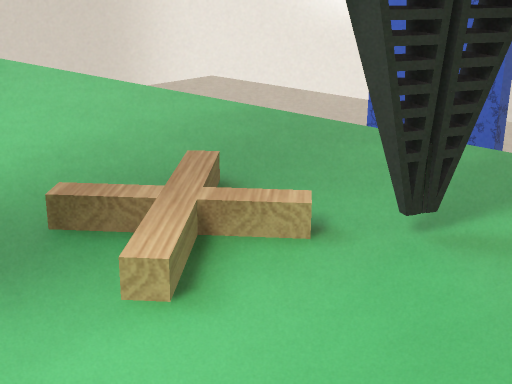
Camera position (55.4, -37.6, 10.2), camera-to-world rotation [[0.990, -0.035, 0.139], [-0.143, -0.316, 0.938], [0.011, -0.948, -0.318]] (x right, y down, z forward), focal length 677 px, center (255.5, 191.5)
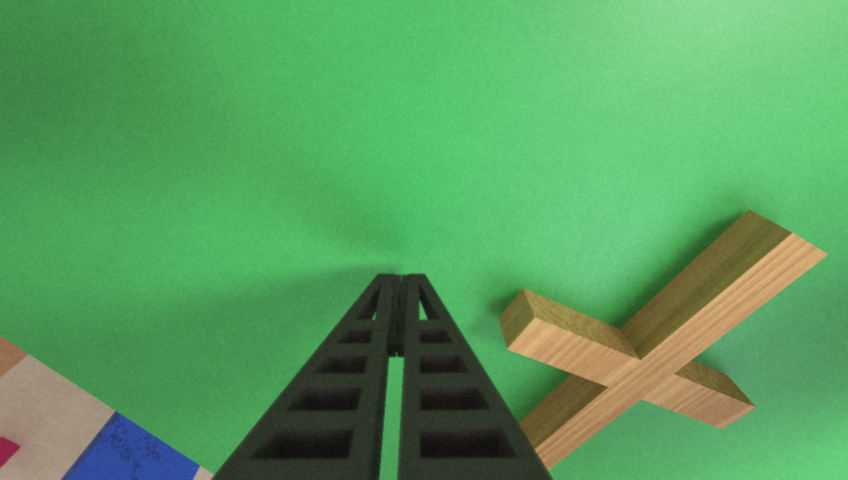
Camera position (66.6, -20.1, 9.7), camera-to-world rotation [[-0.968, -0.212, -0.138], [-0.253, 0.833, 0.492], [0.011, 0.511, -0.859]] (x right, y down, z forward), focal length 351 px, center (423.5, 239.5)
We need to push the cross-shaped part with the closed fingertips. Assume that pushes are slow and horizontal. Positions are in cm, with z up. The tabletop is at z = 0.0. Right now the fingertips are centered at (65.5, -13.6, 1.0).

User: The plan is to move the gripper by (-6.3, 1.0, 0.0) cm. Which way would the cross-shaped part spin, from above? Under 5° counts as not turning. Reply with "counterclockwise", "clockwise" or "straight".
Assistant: straight
